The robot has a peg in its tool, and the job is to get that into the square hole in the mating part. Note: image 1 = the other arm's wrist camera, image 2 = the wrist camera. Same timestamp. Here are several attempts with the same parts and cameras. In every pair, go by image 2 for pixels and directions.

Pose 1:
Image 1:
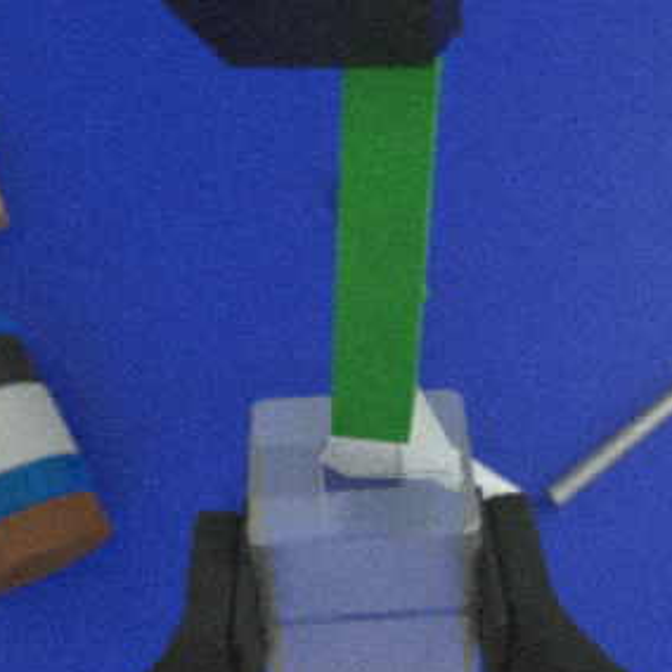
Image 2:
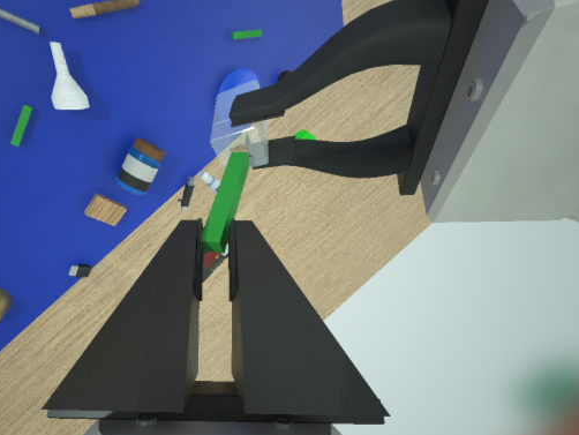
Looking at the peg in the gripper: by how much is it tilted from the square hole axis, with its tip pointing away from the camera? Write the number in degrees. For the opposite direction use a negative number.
2.0

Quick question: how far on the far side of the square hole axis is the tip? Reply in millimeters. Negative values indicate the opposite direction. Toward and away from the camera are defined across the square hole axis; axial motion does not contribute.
-1.8

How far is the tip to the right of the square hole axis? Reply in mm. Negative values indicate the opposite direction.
0.4

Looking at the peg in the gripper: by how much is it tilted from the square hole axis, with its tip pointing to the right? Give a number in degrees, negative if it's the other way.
10.5
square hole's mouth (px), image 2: (240, 153)

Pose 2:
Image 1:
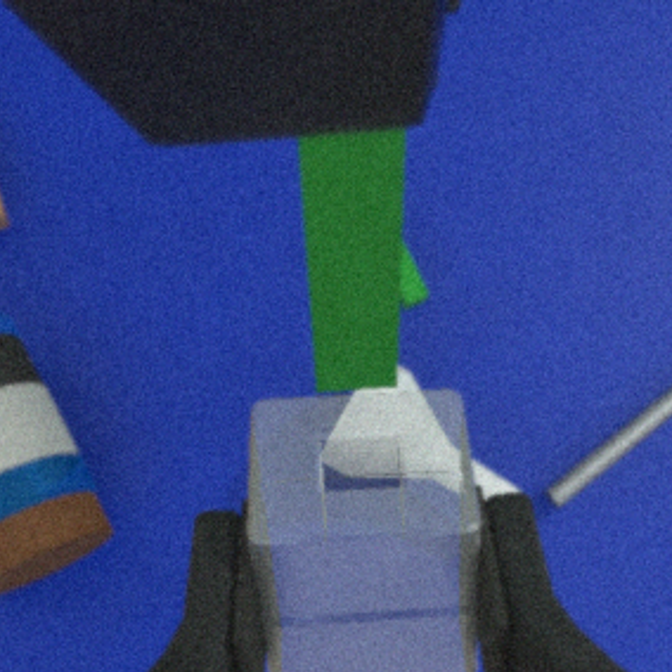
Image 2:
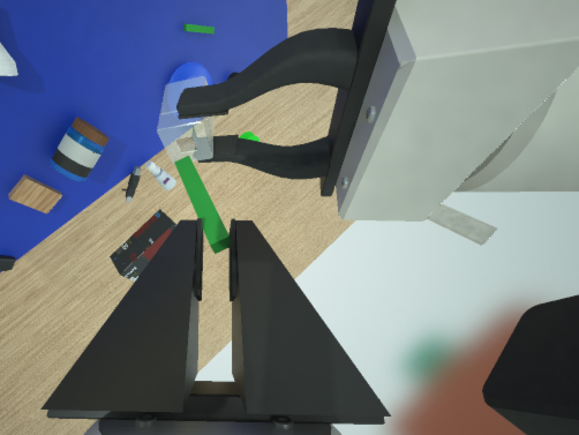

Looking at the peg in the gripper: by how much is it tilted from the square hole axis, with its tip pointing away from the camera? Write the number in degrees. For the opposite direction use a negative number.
10.0

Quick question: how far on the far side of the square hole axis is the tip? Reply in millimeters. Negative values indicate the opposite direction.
0.0

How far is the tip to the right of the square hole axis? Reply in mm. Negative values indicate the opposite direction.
0.0

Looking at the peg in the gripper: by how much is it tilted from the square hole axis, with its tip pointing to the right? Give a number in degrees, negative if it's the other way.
-19.8
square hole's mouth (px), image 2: (186, 145)

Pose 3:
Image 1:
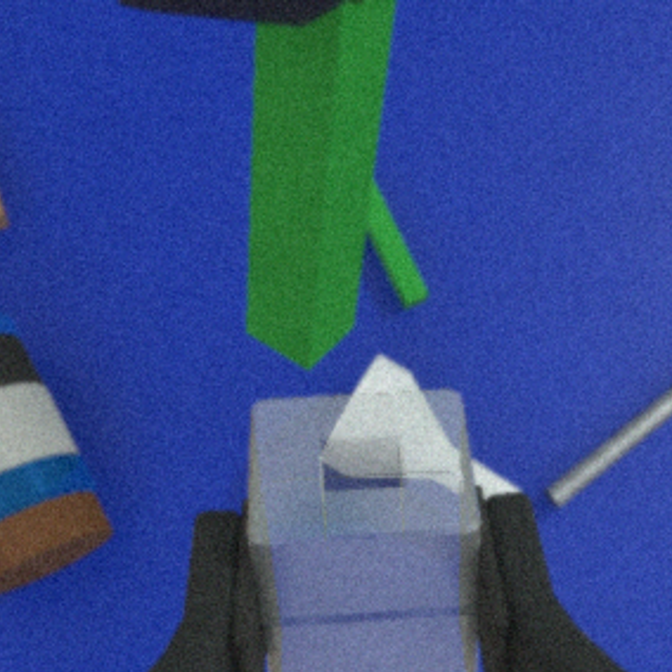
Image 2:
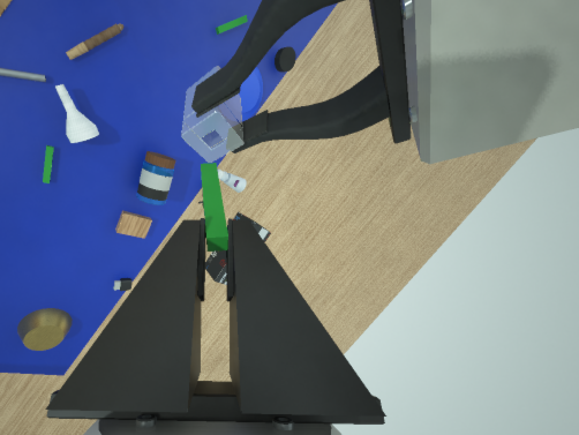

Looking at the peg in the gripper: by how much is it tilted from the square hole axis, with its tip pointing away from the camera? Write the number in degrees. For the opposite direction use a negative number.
14.1

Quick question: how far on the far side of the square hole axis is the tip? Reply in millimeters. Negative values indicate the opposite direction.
7.8

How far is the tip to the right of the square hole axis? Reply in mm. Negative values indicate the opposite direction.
-1.6

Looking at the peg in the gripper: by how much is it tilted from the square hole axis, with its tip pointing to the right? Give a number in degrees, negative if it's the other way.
-5.0
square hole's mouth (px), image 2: (212, 140)
